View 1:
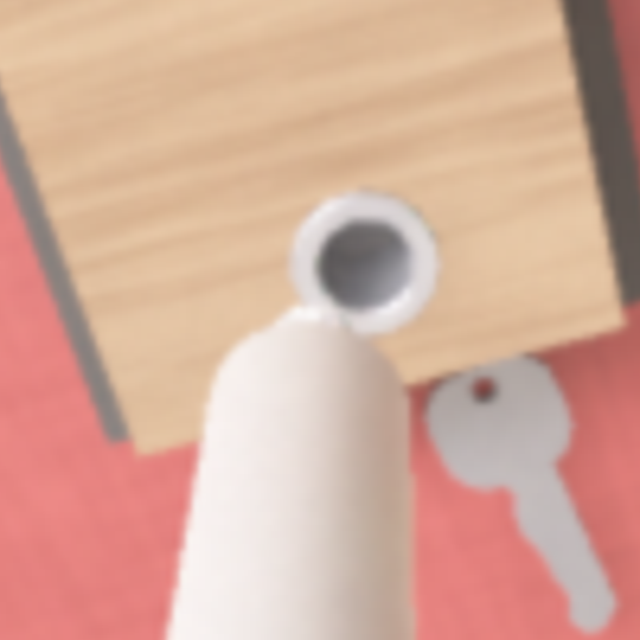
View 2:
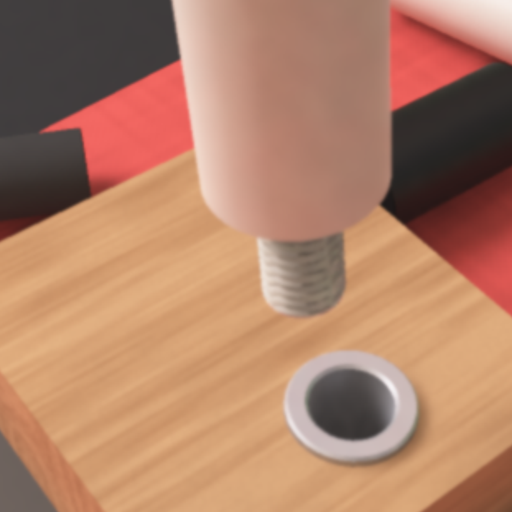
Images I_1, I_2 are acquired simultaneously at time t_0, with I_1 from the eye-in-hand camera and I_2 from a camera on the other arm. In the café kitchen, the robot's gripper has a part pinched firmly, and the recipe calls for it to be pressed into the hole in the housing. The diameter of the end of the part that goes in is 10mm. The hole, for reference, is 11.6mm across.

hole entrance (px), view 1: (366,268)
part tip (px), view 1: (314,346)
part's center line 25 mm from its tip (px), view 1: (307,443)
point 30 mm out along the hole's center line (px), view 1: (383,377)
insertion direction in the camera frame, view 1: [-0.07, -0.59, 0.80]
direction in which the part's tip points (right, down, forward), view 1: [0.00, -0.56, 0.83]
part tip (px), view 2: (304,288)
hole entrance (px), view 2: (351,401)
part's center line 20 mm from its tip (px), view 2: (294,160)
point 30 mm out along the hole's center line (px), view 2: (366,244)
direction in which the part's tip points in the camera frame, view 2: [0.07, 0.74, 0.67]
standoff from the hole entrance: 24.2 mm
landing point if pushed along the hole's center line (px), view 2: (299,412)
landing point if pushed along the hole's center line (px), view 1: (306,260)
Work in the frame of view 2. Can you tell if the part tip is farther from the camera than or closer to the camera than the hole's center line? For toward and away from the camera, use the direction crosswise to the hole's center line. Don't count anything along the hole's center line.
closer
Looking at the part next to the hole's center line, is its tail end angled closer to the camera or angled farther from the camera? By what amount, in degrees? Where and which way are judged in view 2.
0°
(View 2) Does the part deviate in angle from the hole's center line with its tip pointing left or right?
right
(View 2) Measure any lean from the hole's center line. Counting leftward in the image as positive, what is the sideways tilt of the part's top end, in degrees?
5°
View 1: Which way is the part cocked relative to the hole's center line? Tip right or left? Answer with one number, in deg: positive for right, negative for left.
4
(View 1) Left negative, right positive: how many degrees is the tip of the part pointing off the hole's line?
4°
